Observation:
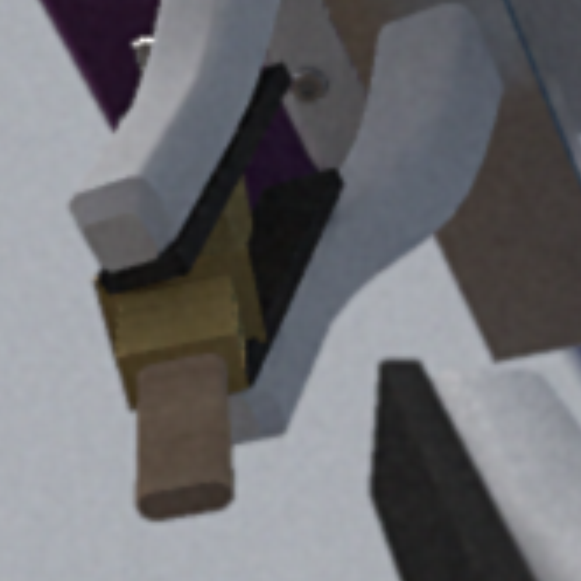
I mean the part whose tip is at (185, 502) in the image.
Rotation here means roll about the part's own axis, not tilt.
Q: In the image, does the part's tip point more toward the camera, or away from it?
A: toward
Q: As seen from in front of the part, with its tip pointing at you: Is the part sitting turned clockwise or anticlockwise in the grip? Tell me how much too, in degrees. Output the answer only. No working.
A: clockwise, 15°
